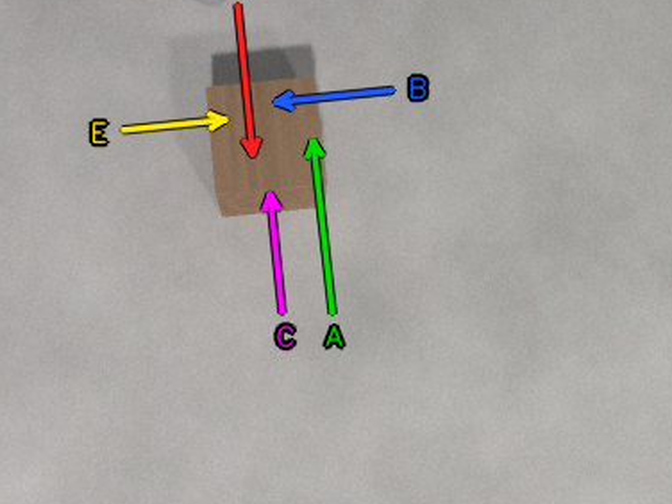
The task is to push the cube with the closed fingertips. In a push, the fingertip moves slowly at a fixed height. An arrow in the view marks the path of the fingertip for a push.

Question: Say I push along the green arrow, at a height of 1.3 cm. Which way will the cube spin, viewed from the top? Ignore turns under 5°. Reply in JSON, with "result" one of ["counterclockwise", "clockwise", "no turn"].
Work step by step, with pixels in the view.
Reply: The push goes from (332, 312) to (313, 141).
In the view, it goes mostly up.
The center of mass is at (267, 149).
The push's line passes right of the center of mass.
Pushing up, right of the center of mass, turns it counterclockwise.
Answer: {"result": "counterclockwise"}
